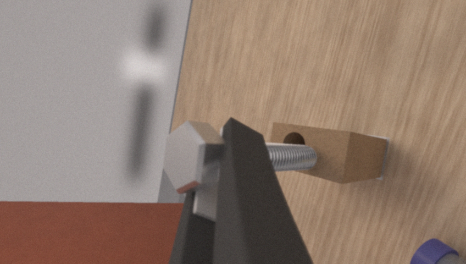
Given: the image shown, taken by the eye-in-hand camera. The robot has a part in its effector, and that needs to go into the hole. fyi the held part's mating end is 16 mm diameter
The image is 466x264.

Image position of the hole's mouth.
(293, 144)
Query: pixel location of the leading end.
(306, 157)
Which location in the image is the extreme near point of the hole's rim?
(305, 144)
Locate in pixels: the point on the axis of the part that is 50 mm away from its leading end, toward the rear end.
(258, 157)
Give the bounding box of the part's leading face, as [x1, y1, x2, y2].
[296, 146, 316, 168]
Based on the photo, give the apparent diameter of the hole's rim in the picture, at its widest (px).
25 px
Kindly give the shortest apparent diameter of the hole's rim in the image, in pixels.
22 px
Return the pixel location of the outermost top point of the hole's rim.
(294, 132)
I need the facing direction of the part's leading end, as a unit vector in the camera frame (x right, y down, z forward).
[0.71, 0.07, 0.70]
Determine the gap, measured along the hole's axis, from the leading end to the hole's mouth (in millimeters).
3.9 mm
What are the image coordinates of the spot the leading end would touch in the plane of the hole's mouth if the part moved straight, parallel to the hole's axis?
(309, 157)
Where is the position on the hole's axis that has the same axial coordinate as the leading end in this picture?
(290, 144)
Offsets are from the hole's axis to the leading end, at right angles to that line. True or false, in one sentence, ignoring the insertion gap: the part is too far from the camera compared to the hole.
False, it is not too far from the camera.
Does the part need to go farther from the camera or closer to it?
Farther from the camera, by 11.7 mm.
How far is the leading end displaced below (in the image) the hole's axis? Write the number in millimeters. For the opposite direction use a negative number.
8.3
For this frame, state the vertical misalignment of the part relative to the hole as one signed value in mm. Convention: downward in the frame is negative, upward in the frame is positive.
-8.3 mm
